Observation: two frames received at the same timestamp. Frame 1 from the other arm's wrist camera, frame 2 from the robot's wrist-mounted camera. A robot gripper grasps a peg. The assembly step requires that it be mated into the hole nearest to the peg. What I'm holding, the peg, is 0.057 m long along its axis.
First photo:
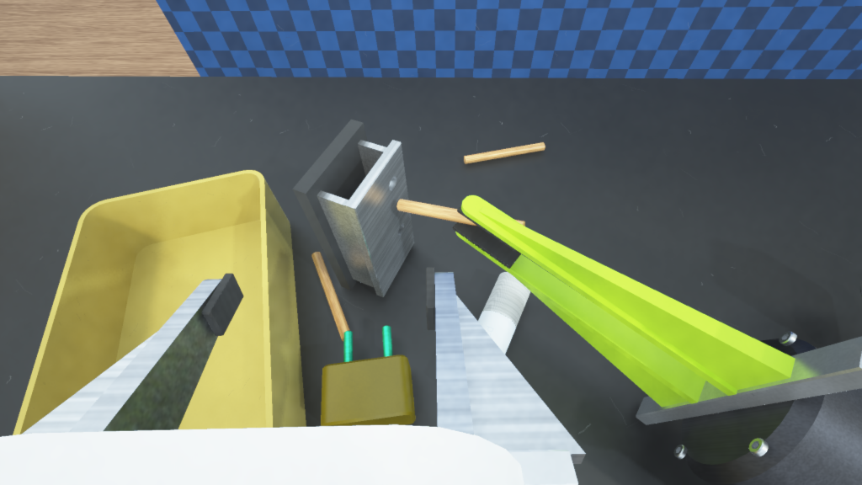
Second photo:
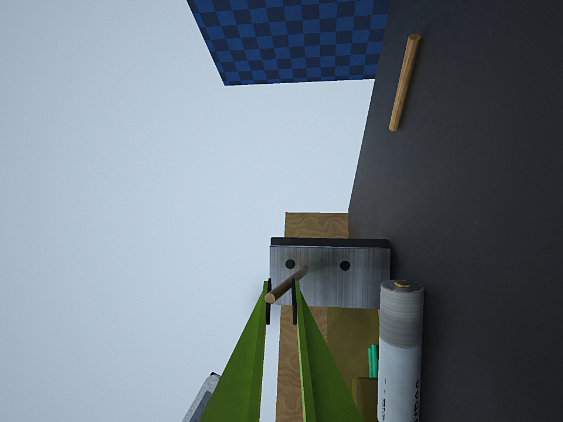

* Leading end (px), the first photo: [400, 204]
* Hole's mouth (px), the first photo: [392, 183]
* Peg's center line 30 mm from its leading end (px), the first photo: [460, 216]
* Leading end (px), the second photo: [302, 272]
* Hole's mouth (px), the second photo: [290, 264]
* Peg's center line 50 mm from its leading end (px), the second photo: [275, 294]
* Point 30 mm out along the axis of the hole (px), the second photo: [284, 275]
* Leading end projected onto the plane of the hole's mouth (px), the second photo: [303, 270]
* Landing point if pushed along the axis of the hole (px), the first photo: [391, 201]
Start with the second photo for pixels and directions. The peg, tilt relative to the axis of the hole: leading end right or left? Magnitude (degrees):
Right, 12°
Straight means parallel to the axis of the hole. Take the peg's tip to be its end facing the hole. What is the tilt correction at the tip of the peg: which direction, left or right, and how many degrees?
Left, 12°
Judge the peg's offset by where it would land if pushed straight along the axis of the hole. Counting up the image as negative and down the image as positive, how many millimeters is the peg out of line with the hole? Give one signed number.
+4 mm
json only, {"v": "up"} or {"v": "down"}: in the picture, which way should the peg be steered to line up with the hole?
{"v": "up"}
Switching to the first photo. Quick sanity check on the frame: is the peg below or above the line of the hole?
Below
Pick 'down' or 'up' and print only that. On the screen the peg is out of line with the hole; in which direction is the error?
down
